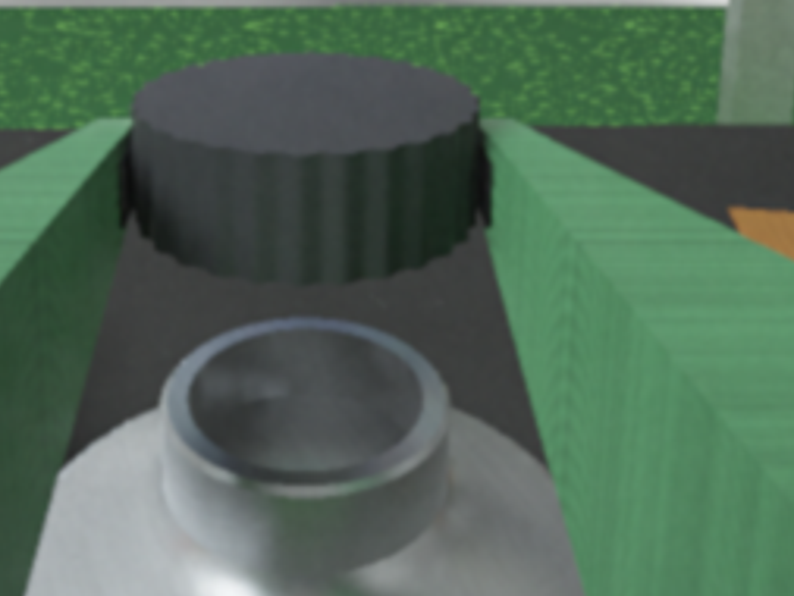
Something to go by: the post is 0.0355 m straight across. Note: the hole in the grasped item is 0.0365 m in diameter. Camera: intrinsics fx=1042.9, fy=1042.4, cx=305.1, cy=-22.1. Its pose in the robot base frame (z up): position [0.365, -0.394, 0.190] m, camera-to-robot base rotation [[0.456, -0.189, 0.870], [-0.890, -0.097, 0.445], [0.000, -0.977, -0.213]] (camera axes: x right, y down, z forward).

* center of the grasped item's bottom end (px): (305, 206)
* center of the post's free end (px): (305, 391)
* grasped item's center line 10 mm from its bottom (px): (305, 129)
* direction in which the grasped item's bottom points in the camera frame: [0.00, 0.98, 0.18]
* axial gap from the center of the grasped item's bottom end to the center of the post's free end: 22.2 mm
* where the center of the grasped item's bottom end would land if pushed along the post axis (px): (305, 367)
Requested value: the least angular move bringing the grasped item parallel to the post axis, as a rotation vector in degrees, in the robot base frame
[1, -2, 0]
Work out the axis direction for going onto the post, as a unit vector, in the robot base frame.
[0.00, 0.00, -1.00]
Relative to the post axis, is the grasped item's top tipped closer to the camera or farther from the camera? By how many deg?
farther, 2°
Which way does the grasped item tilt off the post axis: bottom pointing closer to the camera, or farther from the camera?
closer
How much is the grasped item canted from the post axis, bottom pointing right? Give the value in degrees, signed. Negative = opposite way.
0
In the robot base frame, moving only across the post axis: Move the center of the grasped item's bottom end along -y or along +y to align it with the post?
-y
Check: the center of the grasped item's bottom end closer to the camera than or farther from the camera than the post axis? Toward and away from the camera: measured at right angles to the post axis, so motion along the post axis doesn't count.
farther
